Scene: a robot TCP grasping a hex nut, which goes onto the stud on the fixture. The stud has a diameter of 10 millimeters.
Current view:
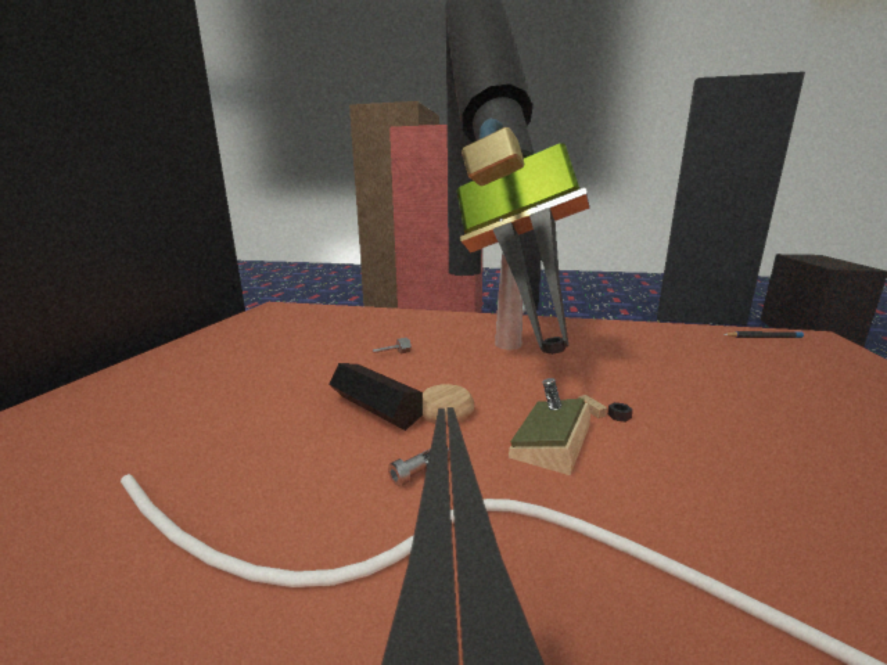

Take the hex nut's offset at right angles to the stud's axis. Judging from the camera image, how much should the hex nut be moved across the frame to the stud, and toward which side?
10.5 mm toward the left
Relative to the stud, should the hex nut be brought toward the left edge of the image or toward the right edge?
It should be brought toward the left edge.
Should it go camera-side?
Yes.
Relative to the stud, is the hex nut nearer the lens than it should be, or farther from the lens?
Farther
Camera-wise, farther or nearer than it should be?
Farther
